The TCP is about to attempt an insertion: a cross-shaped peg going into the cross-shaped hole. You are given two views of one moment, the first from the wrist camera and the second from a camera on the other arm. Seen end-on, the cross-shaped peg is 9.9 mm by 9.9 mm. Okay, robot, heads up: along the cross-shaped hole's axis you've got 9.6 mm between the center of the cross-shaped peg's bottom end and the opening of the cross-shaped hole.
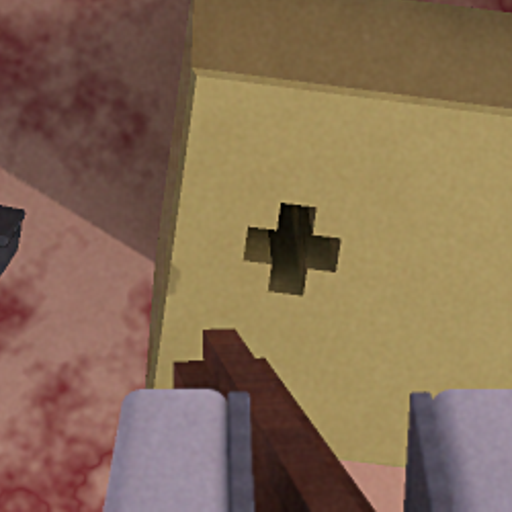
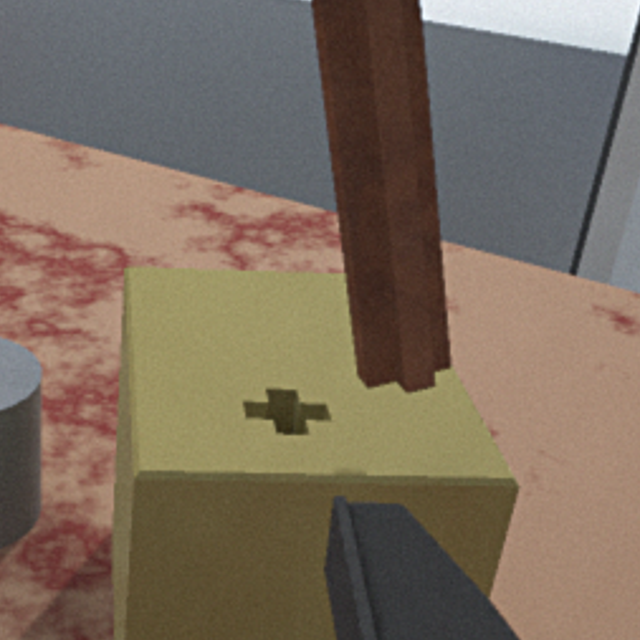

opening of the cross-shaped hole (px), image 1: (292, 249)
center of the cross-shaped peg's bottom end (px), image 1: (219, 375)
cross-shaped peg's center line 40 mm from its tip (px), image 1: (283, 488)
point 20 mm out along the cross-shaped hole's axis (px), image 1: (302, 325)
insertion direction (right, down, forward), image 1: [0.00, -0.16, 0.99]
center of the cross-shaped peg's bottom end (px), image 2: (404, 373)
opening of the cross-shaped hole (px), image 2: (286, 411)
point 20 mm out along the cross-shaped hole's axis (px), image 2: (307, 261)
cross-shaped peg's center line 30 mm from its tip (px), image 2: (377, 112)
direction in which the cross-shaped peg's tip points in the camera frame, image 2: [0.19, 0.89, 0.42]
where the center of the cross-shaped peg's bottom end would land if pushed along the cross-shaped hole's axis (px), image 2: (390, 443)
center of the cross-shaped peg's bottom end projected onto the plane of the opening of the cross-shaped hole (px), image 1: (218, 336)

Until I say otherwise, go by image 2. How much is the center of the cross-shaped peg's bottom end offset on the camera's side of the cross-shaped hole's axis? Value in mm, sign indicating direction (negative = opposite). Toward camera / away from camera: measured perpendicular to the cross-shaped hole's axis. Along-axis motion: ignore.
3.5

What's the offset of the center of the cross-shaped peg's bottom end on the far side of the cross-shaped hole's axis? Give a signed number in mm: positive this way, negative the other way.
-3.5

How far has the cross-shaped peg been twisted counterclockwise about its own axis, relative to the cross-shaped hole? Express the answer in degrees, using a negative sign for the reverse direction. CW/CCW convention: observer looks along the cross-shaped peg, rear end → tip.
7.6

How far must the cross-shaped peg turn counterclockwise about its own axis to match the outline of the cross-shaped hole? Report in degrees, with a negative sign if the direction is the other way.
-7.6

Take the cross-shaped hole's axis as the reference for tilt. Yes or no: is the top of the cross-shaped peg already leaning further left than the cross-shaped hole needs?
yes

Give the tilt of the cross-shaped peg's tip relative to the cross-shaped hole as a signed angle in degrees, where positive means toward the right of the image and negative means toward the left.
+14.6°

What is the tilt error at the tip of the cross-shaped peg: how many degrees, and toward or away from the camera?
1.5° toward the camera

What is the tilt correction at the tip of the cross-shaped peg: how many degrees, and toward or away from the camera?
1.5° away from the camera

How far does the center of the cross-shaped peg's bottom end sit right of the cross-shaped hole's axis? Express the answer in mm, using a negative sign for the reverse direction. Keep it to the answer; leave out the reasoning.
12.7

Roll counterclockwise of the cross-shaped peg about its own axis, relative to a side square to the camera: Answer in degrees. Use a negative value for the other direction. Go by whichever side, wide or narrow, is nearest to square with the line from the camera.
18.7

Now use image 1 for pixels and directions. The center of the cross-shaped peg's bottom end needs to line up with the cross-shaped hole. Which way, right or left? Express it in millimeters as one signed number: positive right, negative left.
9.0
